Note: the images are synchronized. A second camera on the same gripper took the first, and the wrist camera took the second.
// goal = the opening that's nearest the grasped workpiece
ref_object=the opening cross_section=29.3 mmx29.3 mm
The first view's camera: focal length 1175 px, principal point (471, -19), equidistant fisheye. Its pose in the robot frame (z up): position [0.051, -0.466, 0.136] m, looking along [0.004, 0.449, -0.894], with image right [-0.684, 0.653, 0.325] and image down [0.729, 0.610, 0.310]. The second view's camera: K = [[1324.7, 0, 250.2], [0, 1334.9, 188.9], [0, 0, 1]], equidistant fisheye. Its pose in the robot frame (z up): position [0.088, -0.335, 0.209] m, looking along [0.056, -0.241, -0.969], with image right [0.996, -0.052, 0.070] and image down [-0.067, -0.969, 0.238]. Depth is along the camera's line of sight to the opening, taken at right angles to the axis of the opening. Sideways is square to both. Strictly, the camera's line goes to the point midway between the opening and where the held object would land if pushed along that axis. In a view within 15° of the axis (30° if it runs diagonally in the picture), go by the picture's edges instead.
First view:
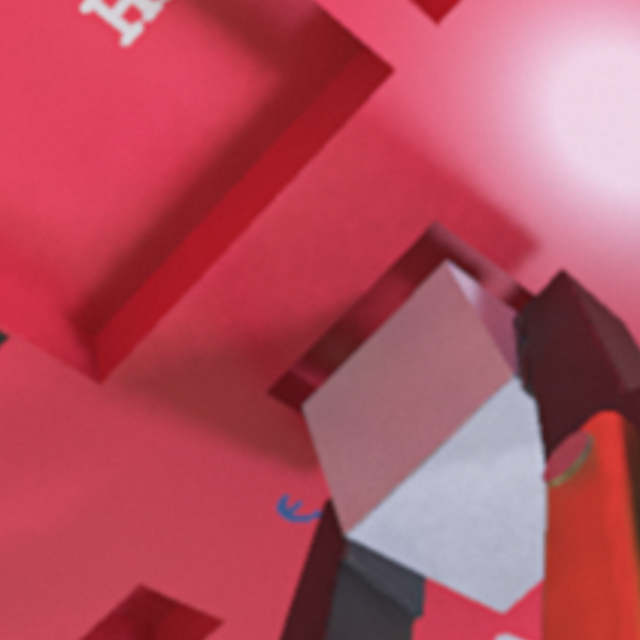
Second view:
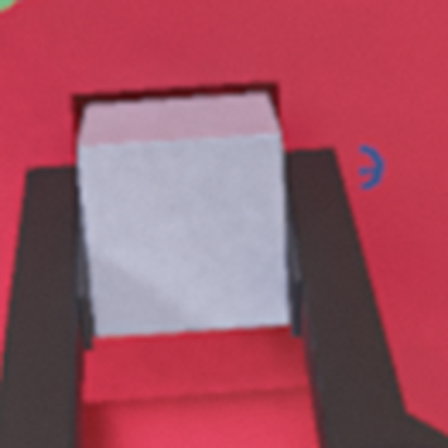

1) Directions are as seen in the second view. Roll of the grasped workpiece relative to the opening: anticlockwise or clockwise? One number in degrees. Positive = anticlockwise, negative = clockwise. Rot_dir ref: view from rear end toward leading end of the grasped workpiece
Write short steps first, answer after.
Across its leading end, its midline runs from (94, 192) to (269, 180)
Matched to the opening, that would run from (94, 192) to (269, 180)
So it's rolled about 0°
Answer: 0
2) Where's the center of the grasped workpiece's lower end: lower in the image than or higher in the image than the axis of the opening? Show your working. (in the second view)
Leading end at (182, 186), opening at (181, 189)
Gap along the axis ≈ 2.5 mm
Pushed straight in, it lands at (181, 181)
Its miss has a component of 7.6 px toward the top of the picture
Scale that way ≈ 6.94 px/mm
Offset = 7.6 / 6.94 = 1.1 mm
Answer: higher
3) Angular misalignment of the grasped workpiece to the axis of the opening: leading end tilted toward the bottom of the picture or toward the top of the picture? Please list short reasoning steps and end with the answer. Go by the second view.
Leading end at (182, 186)
20 mm back along its center line: (185, 230)
If it were straight, that would be at (185, 224)
The difference has a component of 6.3 px toward the bottom of the picture
At about 7.8 px/mm, that's 6.3 / 7.8 = 0.8 mm
Its rear end leans asin(0.8 / 20) = 2° that way, so its leading end points toward the top of the picture
Answer: up
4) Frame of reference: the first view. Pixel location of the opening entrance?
(433, 365)
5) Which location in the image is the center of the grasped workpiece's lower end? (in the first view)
(445, 382)
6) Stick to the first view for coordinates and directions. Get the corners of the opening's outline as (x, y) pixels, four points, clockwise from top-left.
(435, 219), (590, 335), (433, 488), (264, 393)
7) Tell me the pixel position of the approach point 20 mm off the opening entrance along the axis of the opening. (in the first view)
(489, 471)
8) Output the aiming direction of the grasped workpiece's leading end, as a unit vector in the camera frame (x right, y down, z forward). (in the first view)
[-0.30, -0.28, 0.91]
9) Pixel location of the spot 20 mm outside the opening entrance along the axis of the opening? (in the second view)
(184, 227)
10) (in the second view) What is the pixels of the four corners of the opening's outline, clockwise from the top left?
(69, 93), (279, 79), (288, 281), (86, 295)
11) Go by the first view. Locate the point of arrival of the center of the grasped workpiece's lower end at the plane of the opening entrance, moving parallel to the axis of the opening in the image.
(438, 370)
